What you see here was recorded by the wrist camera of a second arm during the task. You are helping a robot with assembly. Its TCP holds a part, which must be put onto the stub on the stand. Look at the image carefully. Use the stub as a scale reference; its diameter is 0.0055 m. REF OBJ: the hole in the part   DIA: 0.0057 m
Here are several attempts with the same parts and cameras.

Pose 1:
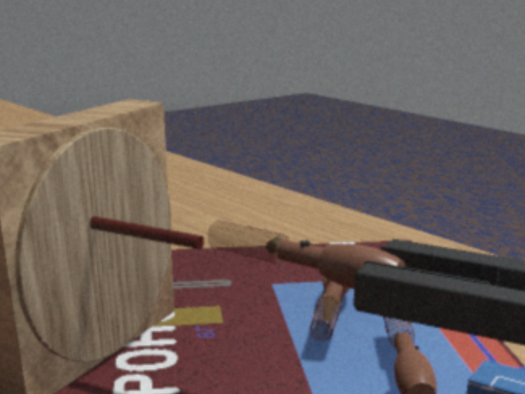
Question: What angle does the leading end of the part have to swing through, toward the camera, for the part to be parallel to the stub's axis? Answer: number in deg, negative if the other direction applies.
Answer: 5.9
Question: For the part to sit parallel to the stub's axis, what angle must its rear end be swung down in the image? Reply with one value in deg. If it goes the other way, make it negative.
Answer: -2.5
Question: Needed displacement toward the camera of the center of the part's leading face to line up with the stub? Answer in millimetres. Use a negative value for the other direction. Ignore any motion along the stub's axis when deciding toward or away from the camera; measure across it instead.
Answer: 8.6
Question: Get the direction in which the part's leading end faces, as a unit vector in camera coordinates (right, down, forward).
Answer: [-0.86, -0.24, 0.45]

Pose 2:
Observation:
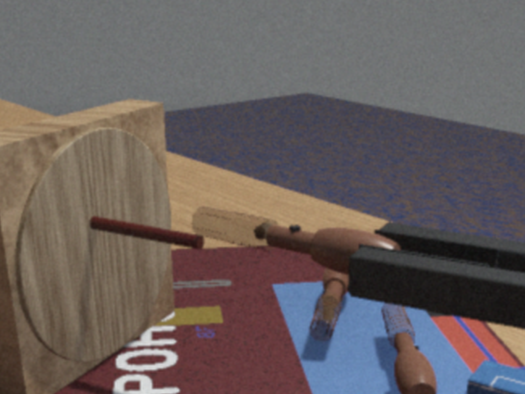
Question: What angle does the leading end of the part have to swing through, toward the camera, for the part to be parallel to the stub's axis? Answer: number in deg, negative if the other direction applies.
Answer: 3.3
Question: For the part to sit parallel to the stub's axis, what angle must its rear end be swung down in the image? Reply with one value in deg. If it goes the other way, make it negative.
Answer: -1.6
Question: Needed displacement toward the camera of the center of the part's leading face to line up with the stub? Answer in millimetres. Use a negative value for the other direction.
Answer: -4.1
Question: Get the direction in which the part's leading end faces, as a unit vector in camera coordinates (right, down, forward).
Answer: [-0.88, -0.22, 0.41]

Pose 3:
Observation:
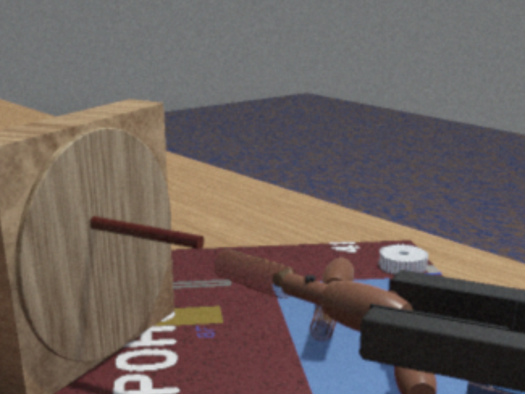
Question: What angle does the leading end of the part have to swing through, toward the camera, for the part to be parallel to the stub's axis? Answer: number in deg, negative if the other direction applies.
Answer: 12.9
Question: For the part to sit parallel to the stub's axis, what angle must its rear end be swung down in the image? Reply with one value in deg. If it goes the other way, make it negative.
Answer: -5.0
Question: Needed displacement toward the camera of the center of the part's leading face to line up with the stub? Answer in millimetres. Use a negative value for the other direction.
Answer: -2.0
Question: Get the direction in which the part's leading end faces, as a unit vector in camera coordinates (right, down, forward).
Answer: [-0.79, -0.27, 0.55]

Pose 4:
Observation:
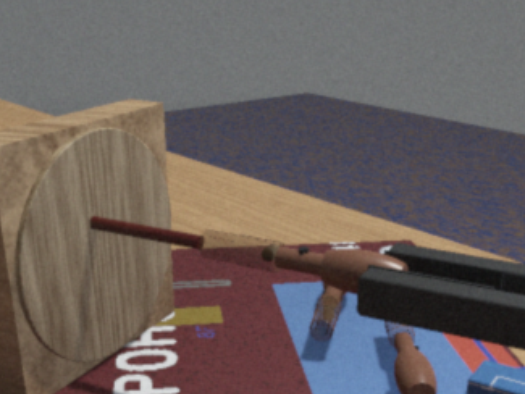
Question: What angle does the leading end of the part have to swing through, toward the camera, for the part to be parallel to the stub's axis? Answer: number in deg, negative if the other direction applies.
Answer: 0.0
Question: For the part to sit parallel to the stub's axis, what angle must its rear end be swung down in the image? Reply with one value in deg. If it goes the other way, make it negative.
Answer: 0.0
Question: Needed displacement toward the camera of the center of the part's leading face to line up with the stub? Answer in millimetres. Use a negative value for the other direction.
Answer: 0.0
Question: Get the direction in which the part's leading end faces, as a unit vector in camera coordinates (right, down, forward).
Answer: [-0.91, -0.20, 0.36]

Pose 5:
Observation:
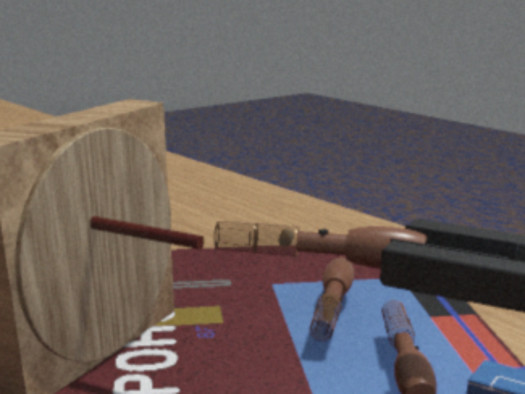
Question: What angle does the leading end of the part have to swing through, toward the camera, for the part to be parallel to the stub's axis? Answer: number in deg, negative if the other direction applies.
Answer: -16.5
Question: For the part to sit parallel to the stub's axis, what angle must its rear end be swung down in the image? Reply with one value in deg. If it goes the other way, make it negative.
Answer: 6.0
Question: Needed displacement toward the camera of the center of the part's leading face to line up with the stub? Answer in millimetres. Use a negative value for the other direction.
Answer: 1.6
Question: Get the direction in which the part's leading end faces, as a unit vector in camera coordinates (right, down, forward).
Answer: [-0.99, -0.08, 0.09]

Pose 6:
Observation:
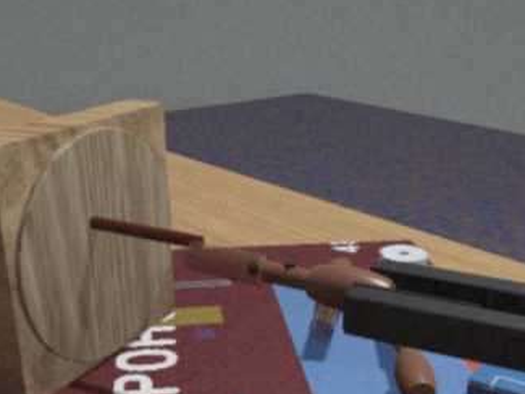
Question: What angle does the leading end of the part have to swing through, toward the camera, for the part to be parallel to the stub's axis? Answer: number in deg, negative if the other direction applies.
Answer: -0.4
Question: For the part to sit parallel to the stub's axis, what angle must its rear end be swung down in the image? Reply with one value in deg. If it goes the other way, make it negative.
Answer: -1.0
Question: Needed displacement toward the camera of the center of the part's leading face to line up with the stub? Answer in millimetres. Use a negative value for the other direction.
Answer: -5.4
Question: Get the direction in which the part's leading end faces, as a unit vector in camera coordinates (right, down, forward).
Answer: [-0.91, -0.21, 0.36]

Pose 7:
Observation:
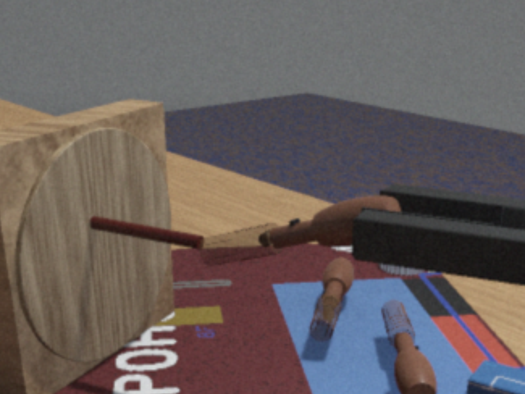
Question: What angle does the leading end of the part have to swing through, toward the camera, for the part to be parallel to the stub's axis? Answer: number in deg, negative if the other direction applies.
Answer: 10.0
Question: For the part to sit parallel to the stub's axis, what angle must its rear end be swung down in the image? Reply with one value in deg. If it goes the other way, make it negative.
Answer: 17.6
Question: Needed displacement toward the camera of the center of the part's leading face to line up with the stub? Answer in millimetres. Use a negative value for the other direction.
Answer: 1.2
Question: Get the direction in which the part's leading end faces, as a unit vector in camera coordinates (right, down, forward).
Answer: [-0.85, 0.11, 0.51]
